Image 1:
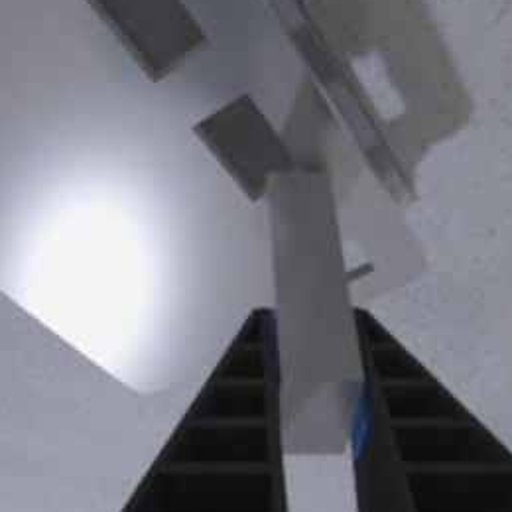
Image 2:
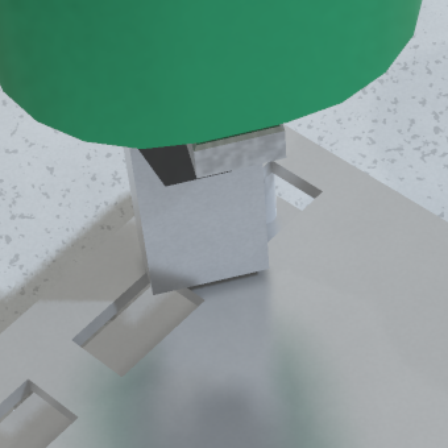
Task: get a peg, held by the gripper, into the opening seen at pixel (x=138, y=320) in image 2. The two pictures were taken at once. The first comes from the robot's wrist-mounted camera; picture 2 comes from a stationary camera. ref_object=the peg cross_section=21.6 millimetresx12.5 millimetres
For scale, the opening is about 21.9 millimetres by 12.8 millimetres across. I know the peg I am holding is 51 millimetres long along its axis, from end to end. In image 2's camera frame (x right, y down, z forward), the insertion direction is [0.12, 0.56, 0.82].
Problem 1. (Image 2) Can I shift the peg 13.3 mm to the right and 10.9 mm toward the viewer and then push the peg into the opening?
Not yet. That move goes the wrong way. Roll the peg 35° anticlockwise, as seen from its tail end. Move the peg 13.3 mm to the left and 10.9 mm toward the viewer. Then push it straight in.

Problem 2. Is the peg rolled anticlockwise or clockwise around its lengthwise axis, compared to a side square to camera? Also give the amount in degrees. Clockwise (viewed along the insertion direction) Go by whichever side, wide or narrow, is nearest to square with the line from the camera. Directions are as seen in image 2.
8° anticlockwise
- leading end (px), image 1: (293, 214)
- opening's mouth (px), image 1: (250, 151)
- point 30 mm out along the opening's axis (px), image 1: (255, 257)
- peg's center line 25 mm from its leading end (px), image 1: (302, 302)
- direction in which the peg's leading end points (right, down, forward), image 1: [0.00, -0.76, 0.65]
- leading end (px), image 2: (203, 256)
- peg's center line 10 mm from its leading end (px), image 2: (199, 221)
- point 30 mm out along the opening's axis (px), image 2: (119, 213)
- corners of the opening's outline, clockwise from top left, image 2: (71, 339), (154, 265), (205, 300), (121, 377)
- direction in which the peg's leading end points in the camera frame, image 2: [0.12, 0.56, 0.82]
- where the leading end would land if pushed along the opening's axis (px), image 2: (204, 262)
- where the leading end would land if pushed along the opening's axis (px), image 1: (292, 209)

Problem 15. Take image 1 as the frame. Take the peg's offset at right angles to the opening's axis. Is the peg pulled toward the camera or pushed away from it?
pushed

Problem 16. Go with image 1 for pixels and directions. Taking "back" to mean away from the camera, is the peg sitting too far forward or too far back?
too far back
